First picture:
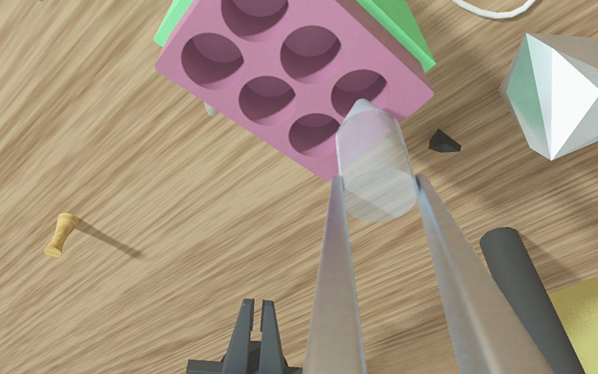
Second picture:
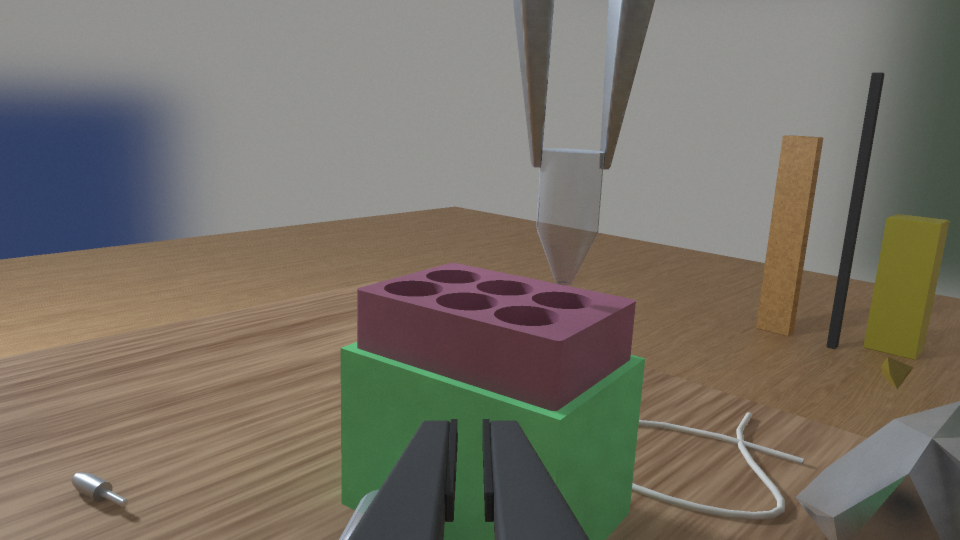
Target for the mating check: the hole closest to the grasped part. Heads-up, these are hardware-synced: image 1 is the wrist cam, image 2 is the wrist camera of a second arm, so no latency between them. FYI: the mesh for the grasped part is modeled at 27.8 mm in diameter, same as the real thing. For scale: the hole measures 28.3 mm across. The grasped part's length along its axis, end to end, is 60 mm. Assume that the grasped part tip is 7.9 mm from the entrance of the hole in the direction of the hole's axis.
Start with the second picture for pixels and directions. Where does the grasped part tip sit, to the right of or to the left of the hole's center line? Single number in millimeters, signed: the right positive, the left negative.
0
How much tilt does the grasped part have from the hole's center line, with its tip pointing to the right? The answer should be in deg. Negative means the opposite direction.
0
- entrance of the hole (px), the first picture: (360, 96)
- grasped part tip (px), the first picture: (362, 105)
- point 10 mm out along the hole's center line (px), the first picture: (362, 107)
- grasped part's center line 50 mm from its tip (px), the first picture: (376, 177)
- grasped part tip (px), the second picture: (563, 283)
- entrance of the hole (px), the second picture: (562, 300)
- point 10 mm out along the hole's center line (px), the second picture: (563, 279)
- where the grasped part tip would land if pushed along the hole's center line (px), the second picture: (562, 300)
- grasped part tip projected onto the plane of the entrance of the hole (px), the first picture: (360, 96)
